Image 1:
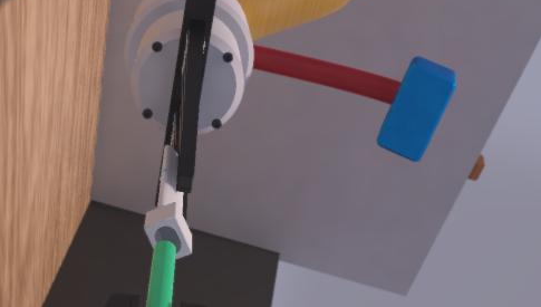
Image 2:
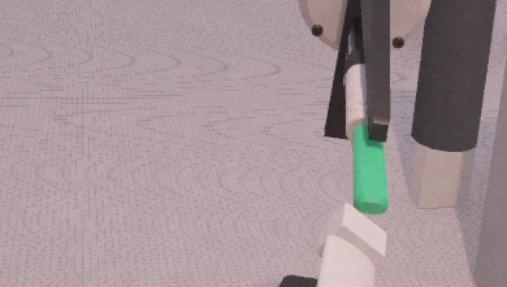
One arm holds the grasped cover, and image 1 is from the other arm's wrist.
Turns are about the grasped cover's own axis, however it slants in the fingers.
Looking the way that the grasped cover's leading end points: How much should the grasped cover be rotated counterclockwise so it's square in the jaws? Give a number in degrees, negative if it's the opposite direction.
31
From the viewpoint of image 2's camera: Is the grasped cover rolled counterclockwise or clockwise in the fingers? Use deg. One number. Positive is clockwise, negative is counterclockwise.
31
